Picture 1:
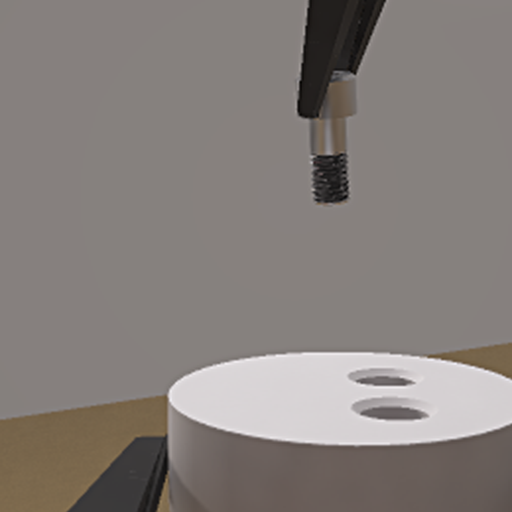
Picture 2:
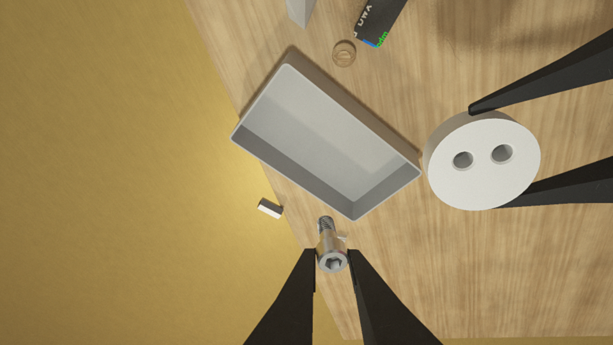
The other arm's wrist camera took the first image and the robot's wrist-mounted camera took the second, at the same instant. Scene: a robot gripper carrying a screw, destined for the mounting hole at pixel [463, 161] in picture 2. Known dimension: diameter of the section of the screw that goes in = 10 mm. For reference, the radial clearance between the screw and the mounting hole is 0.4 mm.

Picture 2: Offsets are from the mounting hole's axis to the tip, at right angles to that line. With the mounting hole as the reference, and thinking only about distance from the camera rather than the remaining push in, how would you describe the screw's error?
Further from the camera than the target
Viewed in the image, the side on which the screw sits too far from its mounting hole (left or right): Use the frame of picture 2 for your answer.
Left
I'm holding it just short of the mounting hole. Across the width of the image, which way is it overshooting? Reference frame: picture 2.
To the left.
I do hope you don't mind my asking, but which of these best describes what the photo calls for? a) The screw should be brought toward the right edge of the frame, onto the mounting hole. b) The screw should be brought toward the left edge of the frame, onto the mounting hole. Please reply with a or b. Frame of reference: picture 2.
a
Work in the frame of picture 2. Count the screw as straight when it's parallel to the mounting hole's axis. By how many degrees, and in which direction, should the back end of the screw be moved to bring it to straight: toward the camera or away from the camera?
4°, toward the camera
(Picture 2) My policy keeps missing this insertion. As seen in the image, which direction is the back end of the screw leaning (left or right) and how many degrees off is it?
Right, 11 degrees
